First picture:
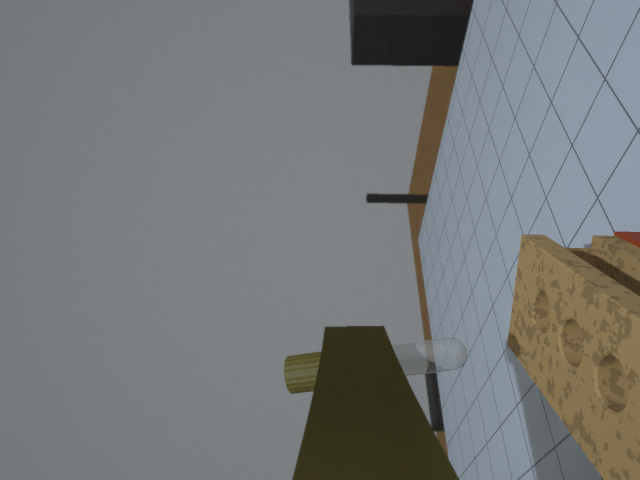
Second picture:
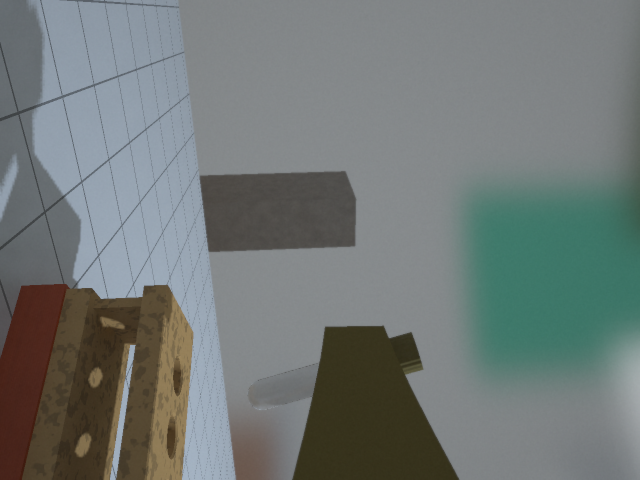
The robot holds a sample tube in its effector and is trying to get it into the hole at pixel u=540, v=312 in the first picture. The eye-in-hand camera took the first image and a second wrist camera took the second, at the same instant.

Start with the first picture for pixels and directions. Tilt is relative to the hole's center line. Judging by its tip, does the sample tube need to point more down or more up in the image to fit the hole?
down
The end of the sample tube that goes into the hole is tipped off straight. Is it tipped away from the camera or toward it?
toward
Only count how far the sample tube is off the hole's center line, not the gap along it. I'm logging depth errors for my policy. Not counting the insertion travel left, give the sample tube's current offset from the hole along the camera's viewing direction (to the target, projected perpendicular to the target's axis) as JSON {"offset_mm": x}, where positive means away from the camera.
{"offset_mm": -5.8}
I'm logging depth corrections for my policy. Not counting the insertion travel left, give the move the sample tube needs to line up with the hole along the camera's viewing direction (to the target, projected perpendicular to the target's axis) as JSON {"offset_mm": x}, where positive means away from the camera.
{"offset_mm": 5.8}
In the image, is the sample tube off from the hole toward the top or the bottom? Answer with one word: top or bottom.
bottom
